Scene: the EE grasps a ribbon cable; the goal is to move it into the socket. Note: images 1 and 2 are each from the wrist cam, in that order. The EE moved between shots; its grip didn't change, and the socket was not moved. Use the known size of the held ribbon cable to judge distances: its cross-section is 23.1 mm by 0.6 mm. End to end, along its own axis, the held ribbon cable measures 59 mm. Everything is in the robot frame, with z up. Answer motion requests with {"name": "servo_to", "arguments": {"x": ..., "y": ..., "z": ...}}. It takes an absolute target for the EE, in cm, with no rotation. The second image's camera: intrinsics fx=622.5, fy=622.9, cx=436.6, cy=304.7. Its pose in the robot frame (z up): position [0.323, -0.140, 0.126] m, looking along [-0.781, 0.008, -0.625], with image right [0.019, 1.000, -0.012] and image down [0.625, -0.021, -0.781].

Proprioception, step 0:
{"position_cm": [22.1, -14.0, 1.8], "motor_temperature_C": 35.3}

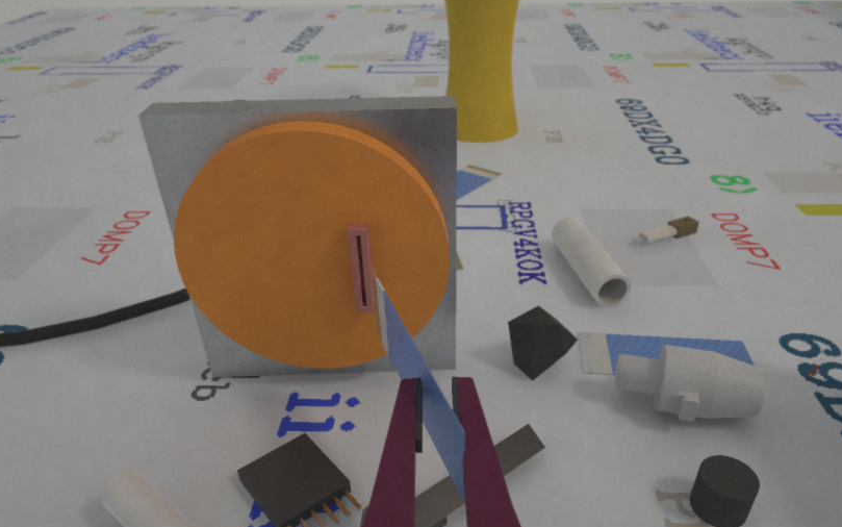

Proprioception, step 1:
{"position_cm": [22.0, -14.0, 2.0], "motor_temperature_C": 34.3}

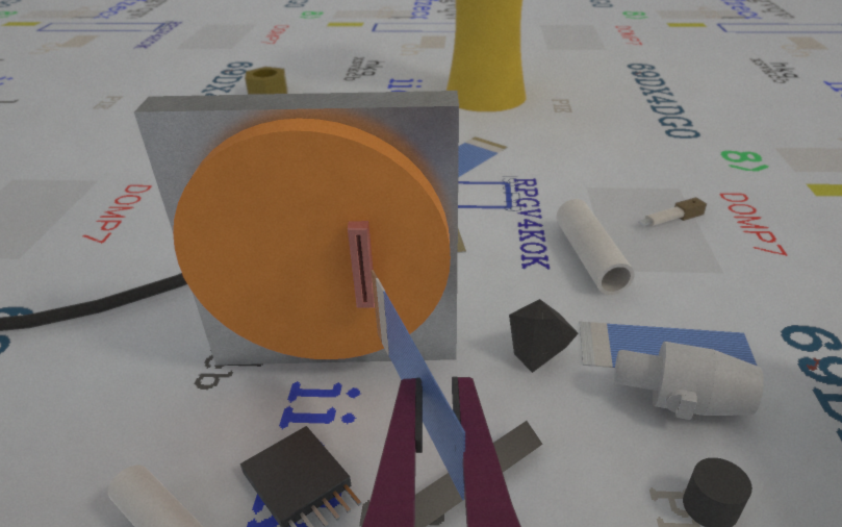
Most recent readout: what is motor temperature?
34.3 C
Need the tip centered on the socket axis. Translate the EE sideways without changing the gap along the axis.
{"name": "servo_to", "arguments": {"x": 22.0, "y": -14.4, "z": 2.3}}
